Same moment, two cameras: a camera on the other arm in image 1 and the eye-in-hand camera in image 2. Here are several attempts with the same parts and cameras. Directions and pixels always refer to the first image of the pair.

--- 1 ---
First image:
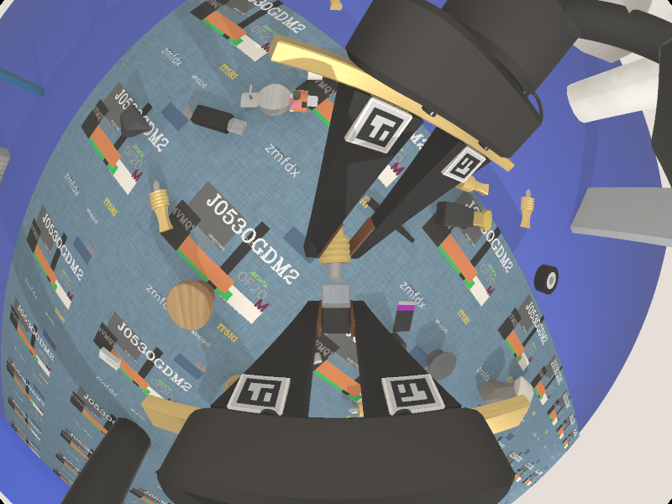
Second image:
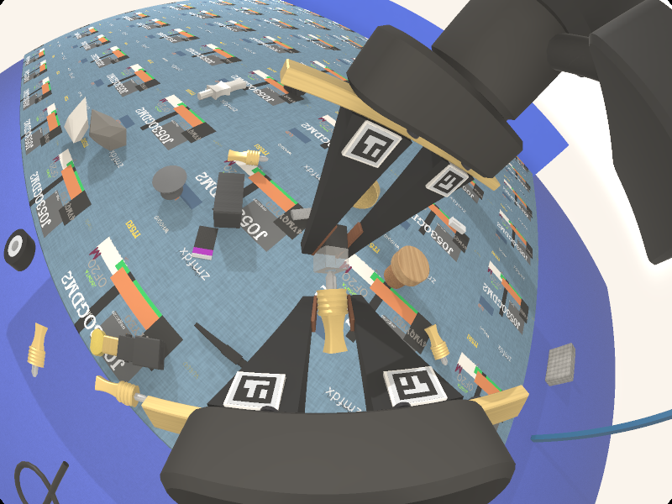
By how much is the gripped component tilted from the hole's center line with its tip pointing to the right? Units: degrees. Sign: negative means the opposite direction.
3

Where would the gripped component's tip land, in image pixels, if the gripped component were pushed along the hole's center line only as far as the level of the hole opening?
(336, 283)

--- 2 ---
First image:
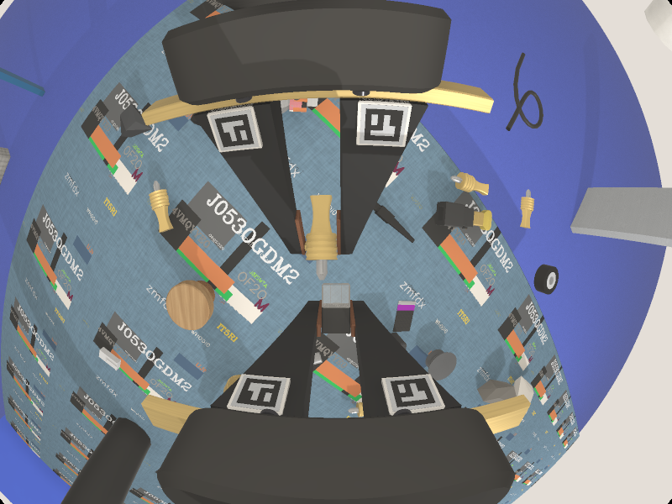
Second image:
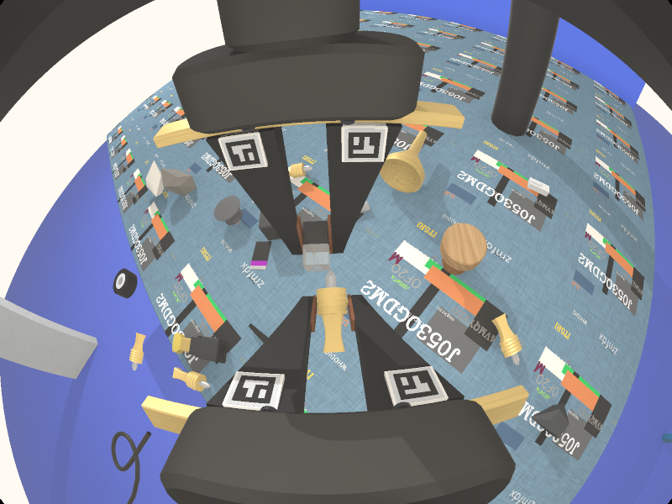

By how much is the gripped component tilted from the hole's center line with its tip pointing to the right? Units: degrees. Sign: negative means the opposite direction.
1

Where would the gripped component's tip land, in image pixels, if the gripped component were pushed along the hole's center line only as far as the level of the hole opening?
(321, 283)

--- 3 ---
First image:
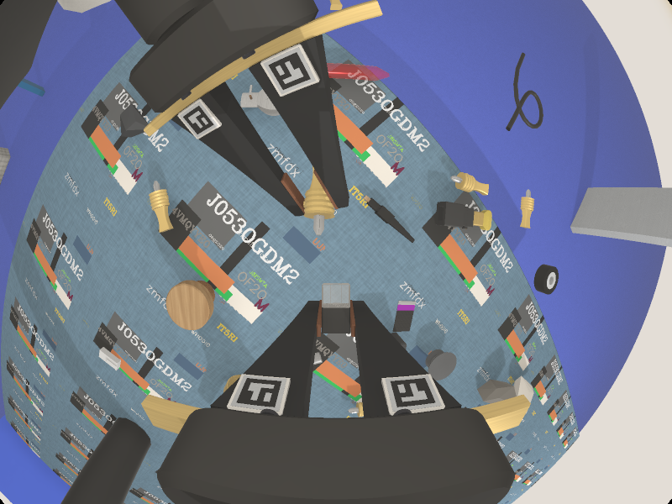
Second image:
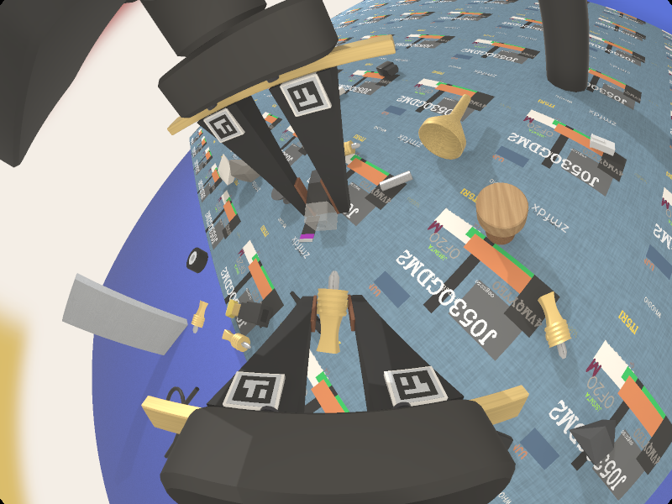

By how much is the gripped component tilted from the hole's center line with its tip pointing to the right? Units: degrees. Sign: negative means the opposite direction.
-1

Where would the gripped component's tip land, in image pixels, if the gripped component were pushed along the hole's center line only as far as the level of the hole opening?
(318, 283)
